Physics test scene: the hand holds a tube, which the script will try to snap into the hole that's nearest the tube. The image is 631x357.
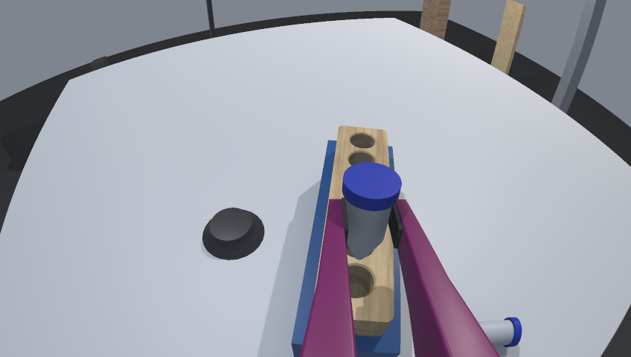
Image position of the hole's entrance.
[355, 280]
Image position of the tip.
[359, 256]
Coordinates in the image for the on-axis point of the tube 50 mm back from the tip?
[369, 199]
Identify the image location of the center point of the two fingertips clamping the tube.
[366, 207]
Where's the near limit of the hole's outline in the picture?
[351, 297]
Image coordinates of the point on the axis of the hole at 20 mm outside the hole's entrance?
[359, 266]
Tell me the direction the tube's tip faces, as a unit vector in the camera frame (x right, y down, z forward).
[-0.01, 0.79, 0.62]
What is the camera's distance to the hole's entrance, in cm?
22.6 cm
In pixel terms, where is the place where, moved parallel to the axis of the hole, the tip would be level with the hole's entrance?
[354, 274]
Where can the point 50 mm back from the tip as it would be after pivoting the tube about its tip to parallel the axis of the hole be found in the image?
[370, 205]
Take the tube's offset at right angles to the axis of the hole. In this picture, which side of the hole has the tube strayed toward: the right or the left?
It has strayed toward the left.
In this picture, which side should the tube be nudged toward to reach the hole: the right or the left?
It should be nudged toward the right.
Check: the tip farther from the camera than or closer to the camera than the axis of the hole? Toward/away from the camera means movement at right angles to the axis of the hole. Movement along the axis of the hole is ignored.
Farther
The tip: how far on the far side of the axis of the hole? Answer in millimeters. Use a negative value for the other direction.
4
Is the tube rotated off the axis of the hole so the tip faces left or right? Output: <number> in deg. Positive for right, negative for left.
1
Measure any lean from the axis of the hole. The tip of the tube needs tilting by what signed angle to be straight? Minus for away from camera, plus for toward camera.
-5°
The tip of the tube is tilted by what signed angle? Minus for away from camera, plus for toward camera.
+5°
